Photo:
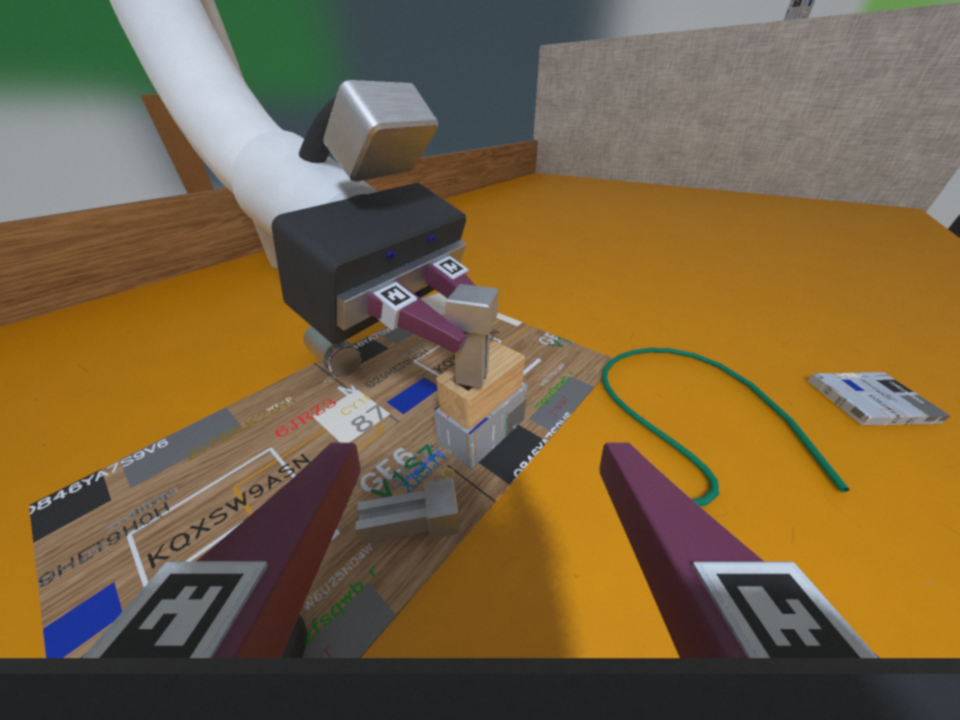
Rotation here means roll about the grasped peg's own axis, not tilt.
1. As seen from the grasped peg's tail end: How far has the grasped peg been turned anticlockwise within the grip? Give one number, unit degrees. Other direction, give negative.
19

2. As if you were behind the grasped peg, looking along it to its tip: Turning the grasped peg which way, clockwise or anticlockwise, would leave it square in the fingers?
Clockwise

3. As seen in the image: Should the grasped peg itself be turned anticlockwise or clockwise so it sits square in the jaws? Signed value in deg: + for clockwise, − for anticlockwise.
19

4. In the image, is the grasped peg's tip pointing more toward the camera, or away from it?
Away
